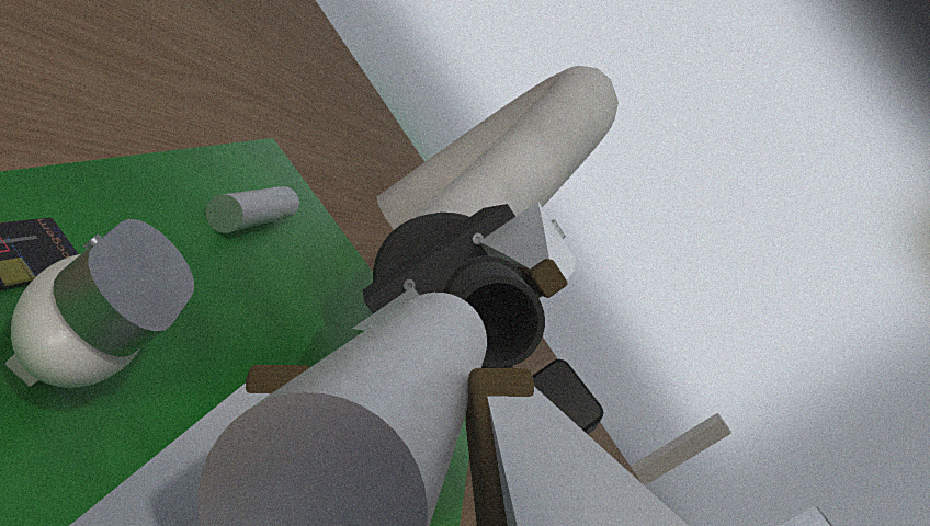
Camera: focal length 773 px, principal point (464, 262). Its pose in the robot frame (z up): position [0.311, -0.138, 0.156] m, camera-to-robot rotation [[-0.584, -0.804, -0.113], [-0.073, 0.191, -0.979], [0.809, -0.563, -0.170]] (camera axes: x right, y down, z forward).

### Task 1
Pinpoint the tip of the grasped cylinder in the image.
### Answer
(437, 341)
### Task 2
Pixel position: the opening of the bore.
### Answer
(498, 322)
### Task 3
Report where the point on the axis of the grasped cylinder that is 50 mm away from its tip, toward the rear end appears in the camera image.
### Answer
(391, 402)
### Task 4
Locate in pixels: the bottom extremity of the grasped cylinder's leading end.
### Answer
(437, 390)
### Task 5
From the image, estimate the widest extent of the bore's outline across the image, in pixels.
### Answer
80 px
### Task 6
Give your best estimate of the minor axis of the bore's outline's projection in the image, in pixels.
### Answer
78 px
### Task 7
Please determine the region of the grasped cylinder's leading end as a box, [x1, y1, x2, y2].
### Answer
[388, 292, 486, 390]
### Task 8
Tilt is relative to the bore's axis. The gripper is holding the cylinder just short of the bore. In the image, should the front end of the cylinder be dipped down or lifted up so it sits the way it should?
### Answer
up
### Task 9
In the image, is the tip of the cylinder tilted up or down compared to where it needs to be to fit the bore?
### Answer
down
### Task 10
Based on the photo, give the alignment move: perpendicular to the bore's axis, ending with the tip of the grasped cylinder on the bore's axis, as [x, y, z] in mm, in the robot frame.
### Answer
[-17.0, -1.4, 9.2]
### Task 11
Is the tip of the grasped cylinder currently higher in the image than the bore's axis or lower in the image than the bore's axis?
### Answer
Higher
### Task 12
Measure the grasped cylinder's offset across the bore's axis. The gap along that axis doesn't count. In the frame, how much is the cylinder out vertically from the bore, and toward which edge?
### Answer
8.4 mm, toward the top edge
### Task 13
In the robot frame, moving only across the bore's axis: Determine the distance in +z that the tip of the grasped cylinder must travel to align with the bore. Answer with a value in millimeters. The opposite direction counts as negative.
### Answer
9.2
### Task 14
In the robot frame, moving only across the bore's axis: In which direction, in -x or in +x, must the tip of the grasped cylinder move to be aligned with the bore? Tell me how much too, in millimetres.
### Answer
-x, 17.0 mm
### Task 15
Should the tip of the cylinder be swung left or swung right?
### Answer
It should be swung left.
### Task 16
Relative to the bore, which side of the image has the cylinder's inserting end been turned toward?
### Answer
Right
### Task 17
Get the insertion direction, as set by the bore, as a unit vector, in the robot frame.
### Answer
[0.00, -0.99, -0.15]
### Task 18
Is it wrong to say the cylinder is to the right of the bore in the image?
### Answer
Yes
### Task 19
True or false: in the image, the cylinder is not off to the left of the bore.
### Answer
False
